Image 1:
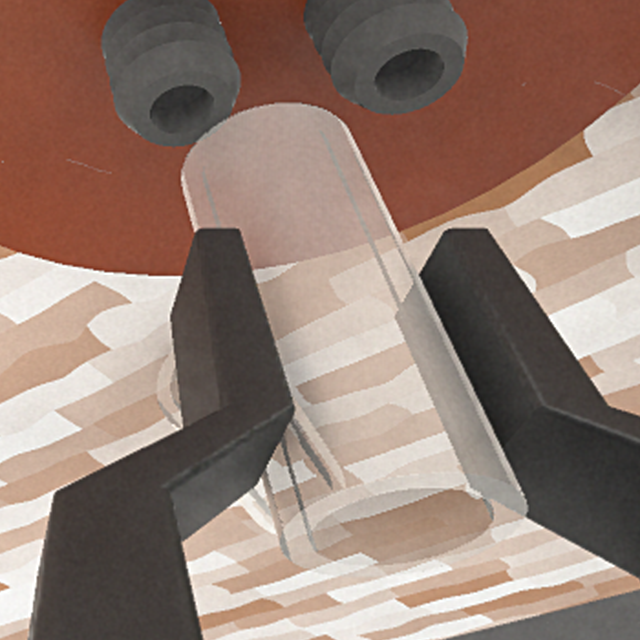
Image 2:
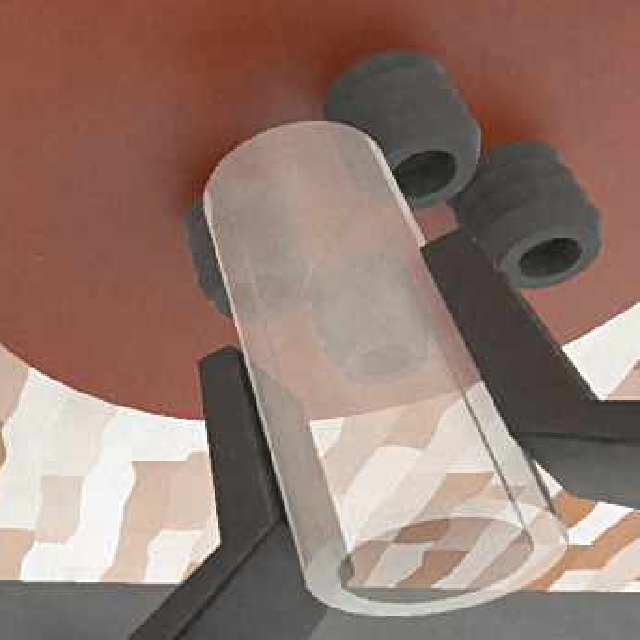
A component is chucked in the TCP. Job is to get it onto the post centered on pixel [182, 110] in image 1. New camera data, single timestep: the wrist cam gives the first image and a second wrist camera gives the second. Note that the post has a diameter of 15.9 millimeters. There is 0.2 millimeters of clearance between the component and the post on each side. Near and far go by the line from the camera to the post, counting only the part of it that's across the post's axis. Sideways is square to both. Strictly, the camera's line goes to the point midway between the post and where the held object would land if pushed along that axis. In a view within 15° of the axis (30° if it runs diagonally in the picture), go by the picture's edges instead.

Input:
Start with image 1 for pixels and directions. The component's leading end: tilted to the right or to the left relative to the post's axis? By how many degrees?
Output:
0 deg

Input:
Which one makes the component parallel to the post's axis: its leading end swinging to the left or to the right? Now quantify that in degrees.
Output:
0 deg

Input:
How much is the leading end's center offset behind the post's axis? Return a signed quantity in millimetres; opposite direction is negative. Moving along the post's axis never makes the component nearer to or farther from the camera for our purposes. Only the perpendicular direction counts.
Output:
14

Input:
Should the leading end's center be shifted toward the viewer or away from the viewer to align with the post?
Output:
Toward
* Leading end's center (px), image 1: (265,165)
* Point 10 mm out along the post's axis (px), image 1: (198,165)
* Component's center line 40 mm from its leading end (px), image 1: (366,439)
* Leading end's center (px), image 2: (292,188)
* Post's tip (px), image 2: (423,174)
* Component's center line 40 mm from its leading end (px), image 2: (398,470)
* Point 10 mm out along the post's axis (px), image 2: (453,231)
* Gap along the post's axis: 0 mm
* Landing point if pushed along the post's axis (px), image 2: (292,187)
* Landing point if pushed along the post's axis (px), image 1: (265,164)
